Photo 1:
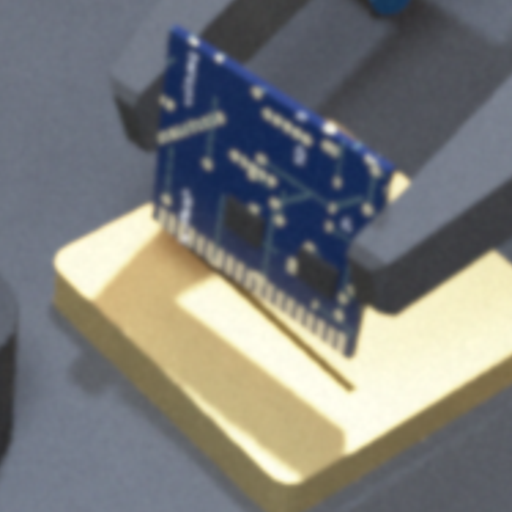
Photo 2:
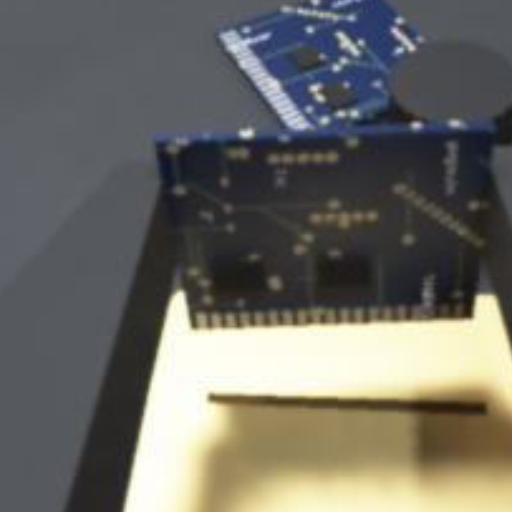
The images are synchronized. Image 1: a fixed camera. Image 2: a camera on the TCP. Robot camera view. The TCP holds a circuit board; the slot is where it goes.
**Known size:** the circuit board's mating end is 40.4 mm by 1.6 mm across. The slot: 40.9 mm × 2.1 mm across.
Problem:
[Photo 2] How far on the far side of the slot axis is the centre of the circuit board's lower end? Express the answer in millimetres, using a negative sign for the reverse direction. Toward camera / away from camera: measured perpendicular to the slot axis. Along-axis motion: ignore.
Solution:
+6.5
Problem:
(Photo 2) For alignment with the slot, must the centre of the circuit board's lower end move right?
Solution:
yes
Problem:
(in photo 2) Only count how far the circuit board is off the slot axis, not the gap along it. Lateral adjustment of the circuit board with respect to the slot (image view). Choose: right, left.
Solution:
Right
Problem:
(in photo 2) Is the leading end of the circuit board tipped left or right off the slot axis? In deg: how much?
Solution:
1° left
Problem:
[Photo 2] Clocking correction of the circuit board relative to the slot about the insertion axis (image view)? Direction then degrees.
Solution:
CW 6 deg
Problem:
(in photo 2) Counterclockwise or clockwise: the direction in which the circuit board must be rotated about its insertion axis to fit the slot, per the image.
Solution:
clockwise
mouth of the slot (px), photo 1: (264, 310)
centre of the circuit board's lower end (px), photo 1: (250, 286)
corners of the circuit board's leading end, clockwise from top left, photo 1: (151, 220), (158, 215), (355, 356), (348, 362)
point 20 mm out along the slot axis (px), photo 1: (281, 217)
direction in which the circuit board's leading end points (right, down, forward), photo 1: [0.00, 0.64, 0.77]
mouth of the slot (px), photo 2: (345, 403)
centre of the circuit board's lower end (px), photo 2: (332, 322)
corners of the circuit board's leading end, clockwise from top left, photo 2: (191, 323), (471, 312), (473, 321), (190, 332)
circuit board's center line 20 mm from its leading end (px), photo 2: (328, 227)
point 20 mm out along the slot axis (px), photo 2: (339, 317)
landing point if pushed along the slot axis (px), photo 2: (335, 366)
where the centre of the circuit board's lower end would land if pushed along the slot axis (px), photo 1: (241, 335)
